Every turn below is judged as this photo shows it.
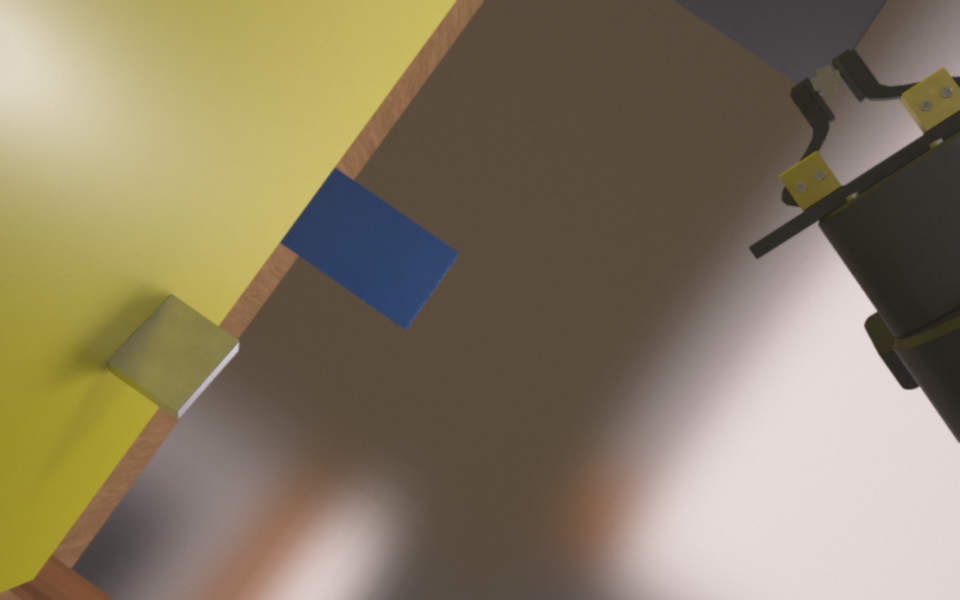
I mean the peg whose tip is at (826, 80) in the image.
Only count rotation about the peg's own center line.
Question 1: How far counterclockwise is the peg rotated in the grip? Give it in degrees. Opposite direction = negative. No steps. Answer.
-17
